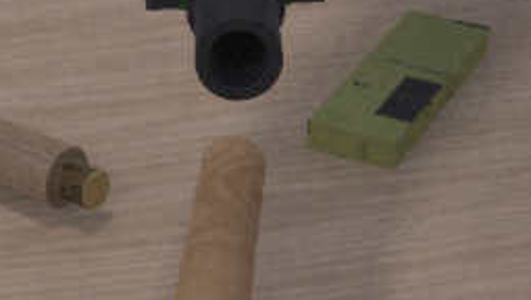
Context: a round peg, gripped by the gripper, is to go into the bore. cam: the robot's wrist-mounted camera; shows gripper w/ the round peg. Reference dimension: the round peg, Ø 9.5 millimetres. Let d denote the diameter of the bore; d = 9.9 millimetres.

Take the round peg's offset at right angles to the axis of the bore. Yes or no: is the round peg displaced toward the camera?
No
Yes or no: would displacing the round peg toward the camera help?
Yes
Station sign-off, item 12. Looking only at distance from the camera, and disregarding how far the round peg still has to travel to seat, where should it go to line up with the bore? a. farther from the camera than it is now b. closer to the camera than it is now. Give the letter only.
b
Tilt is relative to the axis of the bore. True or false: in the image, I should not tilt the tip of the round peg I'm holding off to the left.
False
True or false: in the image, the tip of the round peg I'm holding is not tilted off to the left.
True
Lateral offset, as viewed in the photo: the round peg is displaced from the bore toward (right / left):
Left
